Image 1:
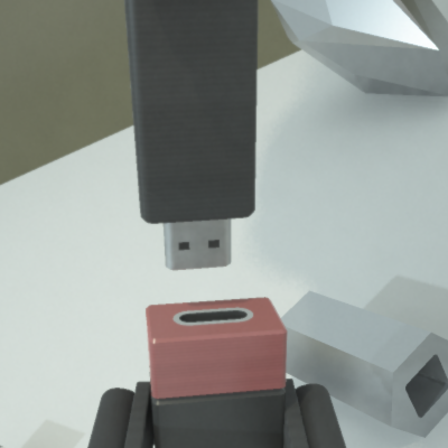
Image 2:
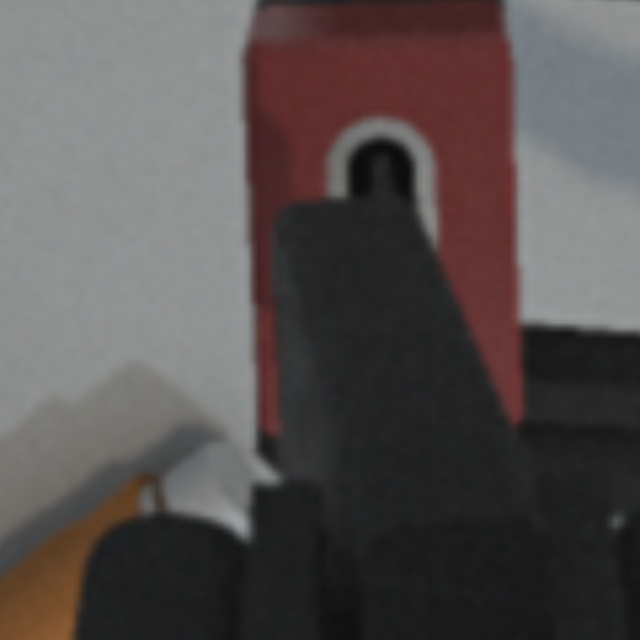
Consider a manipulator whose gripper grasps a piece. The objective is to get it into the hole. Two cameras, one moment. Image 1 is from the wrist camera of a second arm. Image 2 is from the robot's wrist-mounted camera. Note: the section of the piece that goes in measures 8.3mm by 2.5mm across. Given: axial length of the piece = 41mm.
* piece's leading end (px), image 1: (198, 265)
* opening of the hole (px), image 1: (213, 316)
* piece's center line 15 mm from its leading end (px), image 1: (195, 147)
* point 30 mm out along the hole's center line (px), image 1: (208, 66)
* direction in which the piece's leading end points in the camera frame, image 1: [0.02, 0.87, 0.50]
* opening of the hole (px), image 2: (383, 239)
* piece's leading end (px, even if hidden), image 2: (335, 317)
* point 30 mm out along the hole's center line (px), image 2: (376, 469)
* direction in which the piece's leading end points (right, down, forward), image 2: [-0.12, -0.22, 0.97]
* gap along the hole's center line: 6.4 mm
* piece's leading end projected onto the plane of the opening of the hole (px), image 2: (338, 275)
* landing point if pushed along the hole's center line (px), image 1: (199, 311)

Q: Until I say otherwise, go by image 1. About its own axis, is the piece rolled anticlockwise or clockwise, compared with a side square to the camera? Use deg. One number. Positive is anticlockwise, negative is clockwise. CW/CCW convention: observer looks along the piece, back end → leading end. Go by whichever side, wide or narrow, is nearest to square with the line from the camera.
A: +6

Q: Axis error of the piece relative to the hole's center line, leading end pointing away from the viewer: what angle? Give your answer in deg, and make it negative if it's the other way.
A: +6

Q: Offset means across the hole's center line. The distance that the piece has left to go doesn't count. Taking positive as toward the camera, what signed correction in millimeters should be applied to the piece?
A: +1.7 mm

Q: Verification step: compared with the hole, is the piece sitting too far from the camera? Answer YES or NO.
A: YES
